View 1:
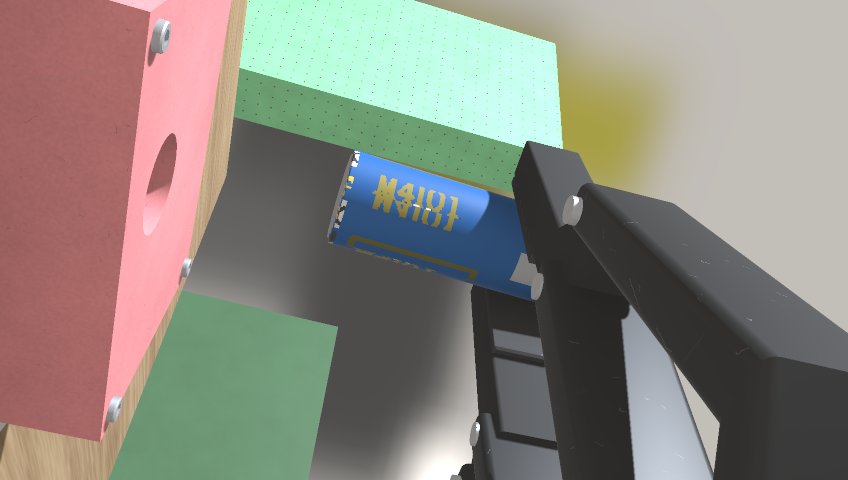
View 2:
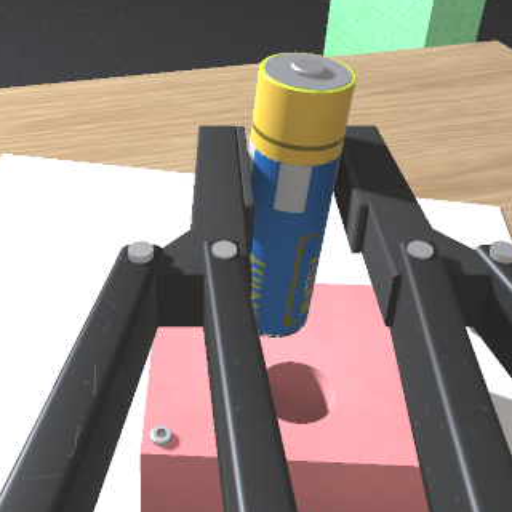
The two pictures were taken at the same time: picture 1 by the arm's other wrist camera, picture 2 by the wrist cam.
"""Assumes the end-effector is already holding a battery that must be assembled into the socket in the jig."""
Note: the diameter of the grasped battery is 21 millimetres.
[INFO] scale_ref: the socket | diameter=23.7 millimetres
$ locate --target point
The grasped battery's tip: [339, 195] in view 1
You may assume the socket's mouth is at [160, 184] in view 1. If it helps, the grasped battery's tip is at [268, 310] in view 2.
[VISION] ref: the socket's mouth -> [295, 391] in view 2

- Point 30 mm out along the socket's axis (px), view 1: [292, 217]
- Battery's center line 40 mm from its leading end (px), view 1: [510, 246]
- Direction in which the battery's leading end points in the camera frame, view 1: [-0.95, -0.28, -0.17]
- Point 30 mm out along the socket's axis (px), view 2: [306, 318]
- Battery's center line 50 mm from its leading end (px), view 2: [294, 149]
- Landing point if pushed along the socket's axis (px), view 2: [257, 407]
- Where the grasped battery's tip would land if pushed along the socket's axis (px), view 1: [157, 148]
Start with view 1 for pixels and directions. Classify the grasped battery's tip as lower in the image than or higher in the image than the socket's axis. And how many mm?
Higher, 7.4 mm
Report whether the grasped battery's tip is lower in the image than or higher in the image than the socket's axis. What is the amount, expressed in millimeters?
Higher, 7.4 mm
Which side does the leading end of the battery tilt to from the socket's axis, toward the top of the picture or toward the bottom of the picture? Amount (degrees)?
Up, 2°
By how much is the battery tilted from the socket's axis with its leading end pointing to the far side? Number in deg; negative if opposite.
-1
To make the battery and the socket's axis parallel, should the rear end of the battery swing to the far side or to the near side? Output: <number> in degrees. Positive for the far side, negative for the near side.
-1
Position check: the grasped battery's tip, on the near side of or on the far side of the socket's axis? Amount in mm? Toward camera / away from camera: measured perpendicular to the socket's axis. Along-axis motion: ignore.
Near side, 11.6 mm
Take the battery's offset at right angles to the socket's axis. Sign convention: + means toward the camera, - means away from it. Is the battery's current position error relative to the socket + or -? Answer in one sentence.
The error is +.
